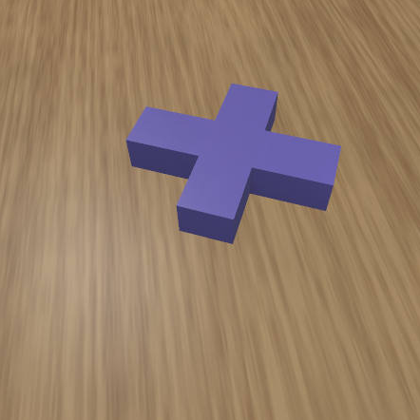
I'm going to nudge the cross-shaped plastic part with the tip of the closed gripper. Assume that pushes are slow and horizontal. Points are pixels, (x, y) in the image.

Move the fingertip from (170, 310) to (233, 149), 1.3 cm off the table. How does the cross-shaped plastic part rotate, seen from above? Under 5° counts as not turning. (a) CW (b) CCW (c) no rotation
c
